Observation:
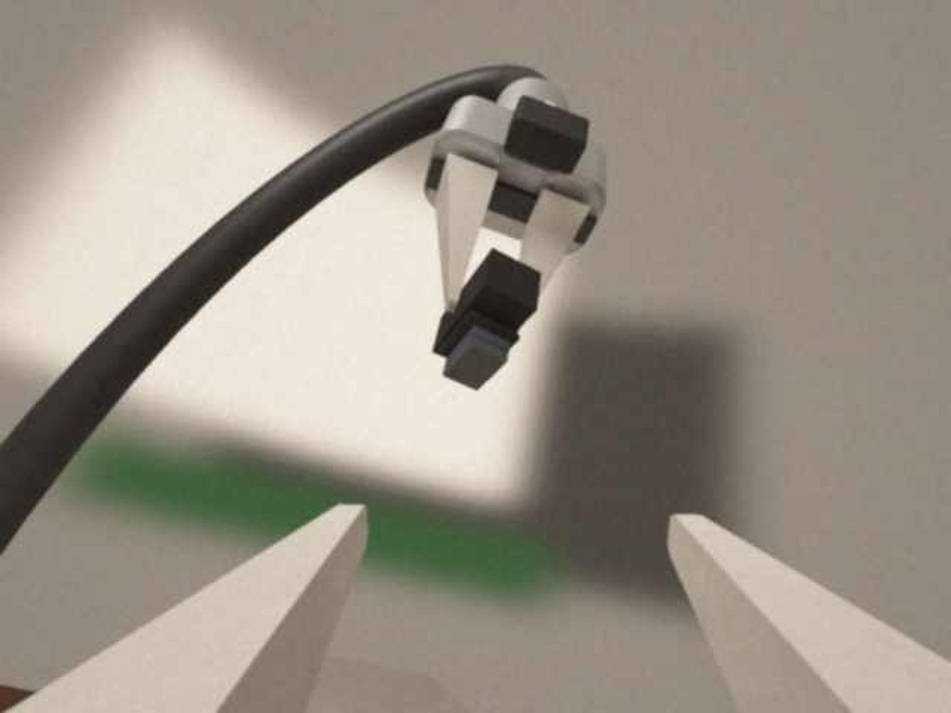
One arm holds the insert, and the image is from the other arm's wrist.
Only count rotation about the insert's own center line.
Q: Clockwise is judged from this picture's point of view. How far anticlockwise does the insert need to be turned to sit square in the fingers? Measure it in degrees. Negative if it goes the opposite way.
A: 11
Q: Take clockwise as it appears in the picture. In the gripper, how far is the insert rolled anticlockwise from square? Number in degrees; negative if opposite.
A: -11
